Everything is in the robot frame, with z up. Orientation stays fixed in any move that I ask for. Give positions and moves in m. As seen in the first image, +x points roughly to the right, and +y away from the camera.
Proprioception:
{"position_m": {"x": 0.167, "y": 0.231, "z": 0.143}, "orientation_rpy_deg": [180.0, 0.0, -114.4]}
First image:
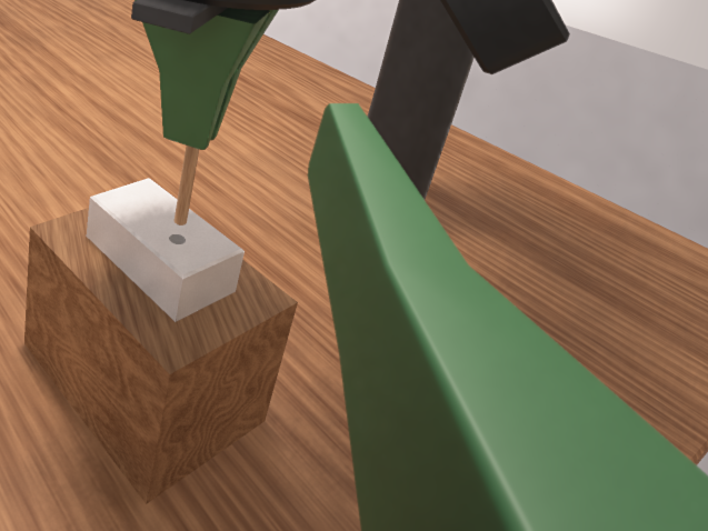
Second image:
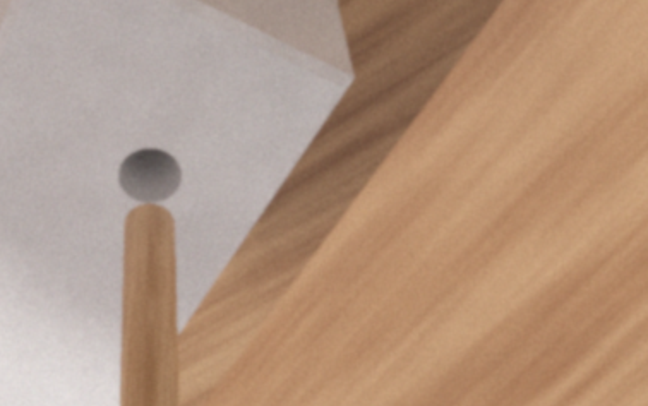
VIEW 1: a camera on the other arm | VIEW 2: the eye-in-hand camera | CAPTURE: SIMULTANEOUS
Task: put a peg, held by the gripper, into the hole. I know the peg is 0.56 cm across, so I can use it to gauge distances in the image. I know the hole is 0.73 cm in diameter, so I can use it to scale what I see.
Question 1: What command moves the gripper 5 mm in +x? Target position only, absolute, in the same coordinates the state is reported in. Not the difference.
{"x": 0.172, "y": 0.231, "z": 0.143}

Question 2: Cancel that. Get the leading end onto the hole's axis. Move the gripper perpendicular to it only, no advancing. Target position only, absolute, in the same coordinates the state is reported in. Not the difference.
{"x": 0.167, "y": 0.231, "z": 0.143}
